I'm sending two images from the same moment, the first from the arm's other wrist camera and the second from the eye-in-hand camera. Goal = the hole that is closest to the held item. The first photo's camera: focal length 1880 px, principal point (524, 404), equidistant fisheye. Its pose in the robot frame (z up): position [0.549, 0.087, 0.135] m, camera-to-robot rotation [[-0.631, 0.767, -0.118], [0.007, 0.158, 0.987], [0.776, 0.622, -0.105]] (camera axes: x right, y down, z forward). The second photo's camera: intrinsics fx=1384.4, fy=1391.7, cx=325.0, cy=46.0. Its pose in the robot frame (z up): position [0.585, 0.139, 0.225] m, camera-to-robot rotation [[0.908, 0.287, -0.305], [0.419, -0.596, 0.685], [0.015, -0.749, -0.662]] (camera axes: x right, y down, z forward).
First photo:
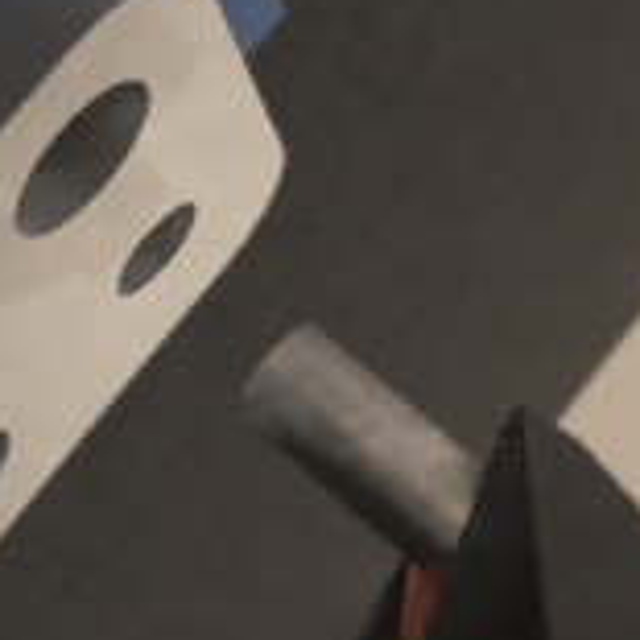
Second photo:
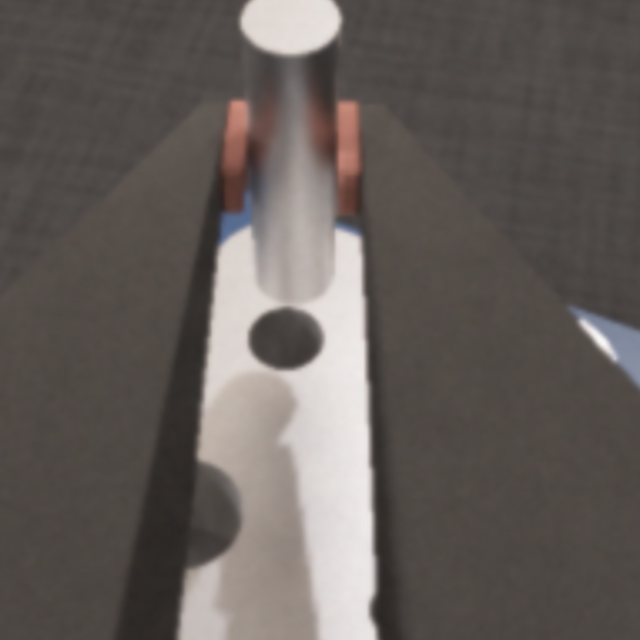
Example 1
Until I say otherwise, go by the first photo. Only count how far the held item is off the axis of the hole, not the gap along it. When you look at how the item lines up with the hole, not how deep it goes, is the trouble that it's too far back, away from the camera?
No
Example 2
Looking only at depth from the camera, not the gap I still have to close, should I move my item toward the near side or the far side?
Toward the far side.
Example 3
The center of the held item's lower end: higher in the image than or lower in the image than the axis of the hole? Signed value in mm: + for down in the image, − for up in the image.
1
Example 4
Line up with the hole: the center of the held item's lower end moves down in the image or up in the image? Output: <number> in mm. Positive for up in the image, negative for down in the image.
1
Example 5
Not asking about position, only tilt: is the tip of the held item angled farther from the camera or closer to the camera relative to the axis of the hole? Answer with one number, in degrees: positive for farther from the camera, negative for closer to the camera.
2.7
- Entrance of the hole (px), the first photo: (157, 249)
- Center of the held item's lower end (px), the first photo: (275, 370)
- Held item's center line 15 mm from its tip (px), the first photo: (422, 494)
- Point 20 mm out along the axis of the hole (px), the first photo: (349, 407)
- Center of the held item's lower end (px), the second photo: (294, 271)
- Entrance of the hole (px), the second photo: (286, 338)
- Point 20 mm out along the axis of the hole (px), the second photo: (285, 226)
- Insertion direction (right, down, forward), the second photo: [-0.01, 0.75, 0.66]
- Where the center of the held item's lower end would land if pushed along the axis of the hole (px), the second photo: (294, 346)
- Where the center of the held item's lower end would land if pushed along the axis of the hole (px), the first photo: (143, 261)
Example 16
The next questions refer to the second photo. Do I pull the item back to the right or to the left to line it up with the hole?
left
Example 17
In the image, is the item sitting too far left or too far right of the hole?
Right
